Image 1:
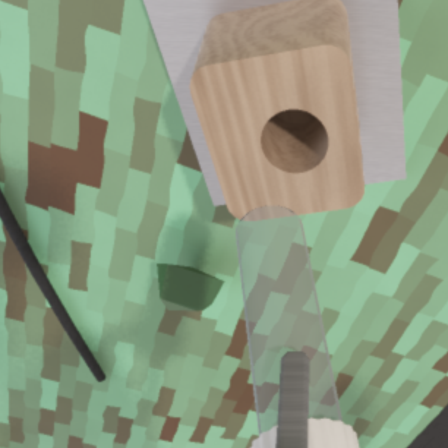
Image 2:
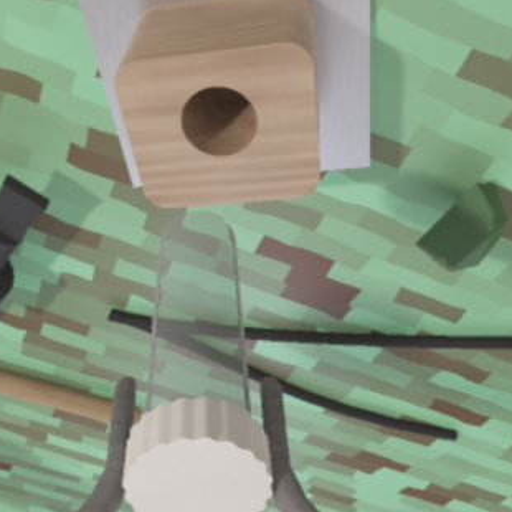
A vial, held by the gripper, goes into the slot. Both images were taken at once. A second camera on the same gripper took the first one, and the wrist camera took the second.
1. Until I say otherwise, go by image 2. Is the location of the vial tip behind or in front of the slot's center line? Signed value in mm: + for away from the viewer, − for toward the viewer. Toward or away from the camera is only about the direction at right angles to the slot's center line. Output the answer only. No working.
6

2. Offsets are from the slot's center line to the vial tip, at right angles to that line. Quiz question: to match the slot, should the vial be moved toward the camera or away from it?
Toward it

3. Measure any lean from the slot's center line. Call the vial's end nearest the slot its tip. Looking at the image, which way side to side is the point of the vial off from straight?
Left

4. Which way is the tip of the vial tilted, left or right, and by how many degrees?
Left, 5 degrees

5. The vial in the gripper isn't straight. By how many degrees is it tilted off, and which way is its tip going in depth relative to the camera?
10°, tip away from the camera

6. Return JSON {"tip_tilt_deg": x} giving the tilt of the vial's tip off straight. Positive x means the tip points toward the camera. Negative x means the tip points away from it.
{"tip_tilt_deg": -10}
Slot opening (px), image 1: [294, 142]
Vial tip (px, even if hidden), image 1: [269, 229]
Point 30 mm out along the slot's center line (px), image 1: [291, 196]
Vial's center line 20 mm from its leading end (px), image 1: [278, 284]
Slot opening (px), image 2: [219, 122]
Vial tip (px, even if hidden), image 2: [197, 242]
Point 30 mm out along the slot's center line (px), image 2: [208, 183]
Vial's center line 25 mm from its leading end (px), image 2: [197, 302]
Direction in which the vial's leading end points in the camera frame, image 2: [0.00, -0.60, 0.80]
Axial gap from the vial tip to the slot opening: 47 mm
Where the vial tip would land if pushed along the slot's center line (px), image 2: [216, 140]
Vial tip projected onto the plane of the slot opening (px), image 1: [277, 140]
